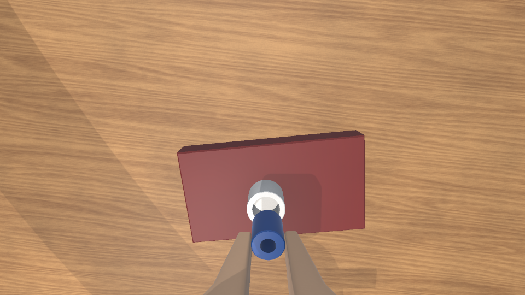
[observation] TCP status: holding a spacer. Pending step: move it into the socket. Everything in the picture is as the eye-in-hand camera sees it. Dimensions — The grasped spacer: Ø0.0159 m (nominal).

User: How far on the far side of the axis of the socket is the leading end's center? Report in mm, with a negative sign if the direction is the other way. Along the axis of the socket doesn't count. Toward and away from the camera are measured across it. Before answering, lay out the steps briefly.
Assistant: Leading end at (267, 223), socket at (266, 209)
Gap along the axis ≈ 19.9 mm
Pushed straight in, it lands at (267, 206)
Its miss has a component of 3.0 px nearer to the camera
Scale that way ≈ 1.52 px/mm
Offset = 3.0 / 1.52 = 2.0 mm
So: -2.0
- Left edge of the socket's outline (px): (252, 209)
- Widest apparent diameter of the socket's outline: 28 px
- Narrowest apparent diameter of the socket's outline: 25 px
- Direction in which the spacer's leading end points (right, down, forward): [0.01, -0.24, 0.97]
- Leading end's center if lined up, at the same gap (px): (266, 226)
